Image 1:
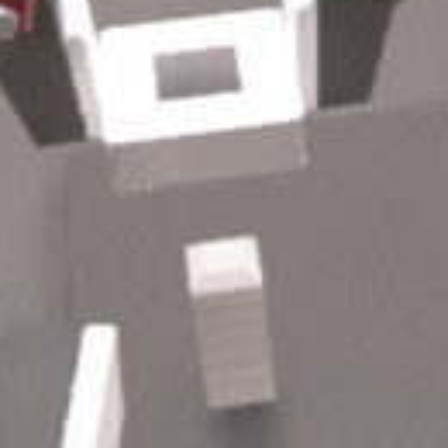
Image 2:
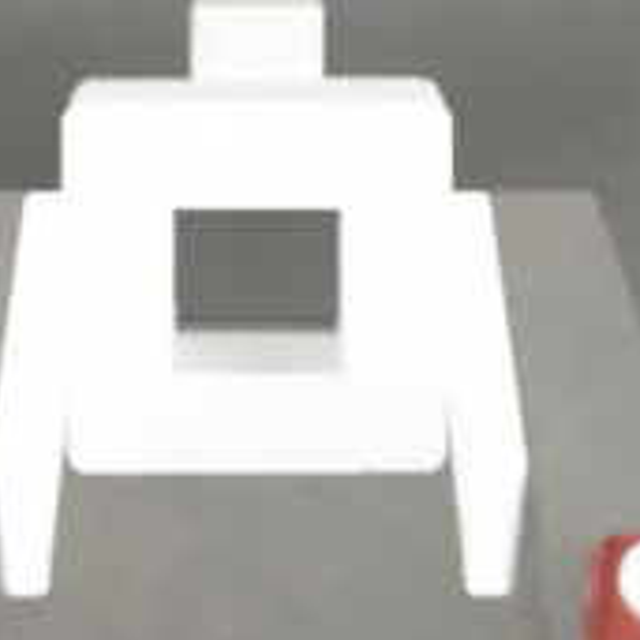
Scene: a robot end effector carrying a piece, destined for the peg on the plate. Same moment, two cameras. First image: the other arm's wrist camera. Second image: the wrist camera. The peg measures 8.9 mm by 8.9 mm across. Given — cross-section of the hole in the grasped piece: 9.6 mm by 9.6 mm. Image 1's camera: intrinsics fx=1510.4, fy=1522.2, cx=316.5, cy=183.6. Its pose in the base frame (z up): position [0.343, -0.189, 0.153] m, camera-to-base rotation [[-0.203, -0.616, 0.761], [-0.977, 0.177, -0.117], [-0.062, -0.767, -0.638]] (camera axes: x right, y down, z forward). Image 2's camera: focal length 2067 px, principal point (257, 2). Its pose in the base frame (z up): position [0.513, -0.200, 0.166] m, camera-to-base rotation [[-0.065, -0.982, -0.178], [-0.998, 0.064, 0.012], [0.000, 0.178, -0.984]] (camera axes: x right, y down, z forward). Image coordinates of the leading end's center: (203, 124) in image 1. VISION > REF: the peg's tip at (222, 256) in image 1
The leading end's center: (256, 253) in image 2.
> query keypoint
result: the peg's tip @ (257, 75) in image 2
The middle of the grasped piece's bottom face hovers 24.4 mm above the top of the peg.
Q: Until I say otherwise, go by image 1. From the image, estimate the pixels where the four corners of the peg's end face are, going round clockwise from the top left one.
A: (198, 244), (241, 238), (246, 267), (202, 273)
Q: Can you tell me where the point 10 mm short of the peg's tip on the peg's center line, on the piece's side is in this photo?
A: (213, 194)
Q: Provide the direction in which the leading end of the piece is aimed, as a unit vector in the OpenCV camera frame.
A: [0.05, 0.77, 0.64]
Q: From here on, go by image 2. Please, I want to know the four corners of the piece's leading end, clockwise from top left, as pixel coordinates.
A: (74, 78), (438, 78), (432, 422), (80, 423)
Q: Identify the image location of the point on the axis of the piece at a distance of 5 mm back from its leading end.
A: (257, 280)
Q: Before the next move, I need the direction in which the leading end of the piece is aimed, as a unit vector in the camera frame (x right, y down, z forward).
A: [-0.01, -0.18, 0.98]
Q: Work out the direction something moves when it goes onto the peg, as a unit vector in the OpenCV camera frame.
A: [0.00, -0.18, 0.98]
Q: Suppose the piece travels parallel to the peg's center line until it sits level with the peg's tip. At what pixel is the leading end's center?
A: (256, 148)
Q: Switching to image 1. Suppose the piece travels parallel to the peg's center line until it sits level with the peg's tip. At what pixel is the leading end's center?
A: (225, 284)
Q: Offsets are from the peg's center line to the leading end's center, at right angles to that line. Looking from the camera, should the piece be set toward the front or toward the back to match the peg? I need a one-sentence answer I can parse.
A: It should be set toward the back.
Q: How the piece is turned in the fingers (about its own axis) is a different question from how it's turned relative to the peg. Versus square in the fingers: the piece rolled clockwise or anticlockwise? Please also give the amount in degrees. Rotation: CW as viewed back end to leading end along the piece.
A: 0 degrees
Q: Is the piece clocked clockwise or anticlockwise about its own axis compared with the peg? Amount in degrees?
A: 0 degrees
